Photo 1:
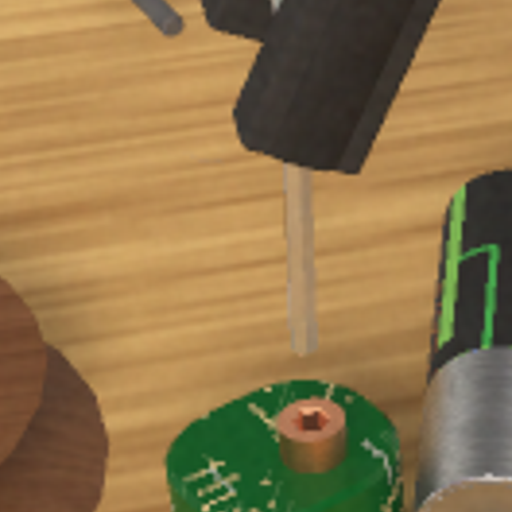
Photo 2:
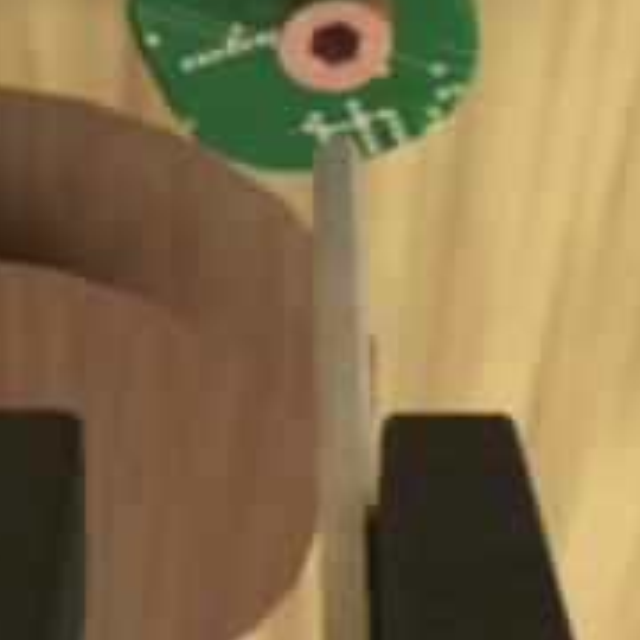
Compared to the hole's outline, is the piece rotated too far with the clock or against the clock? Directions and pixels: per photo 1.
with

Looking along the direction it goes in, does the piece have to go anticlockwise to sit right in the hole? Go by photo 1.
Yes

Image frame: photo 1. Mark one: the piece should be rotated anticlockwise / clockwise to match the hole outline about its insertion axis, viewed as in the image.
anticlockwise

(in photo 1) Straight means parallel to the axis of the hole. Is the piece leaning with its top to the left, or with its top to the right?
Top to the right

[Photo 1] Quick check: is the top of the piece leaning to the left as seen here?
No.
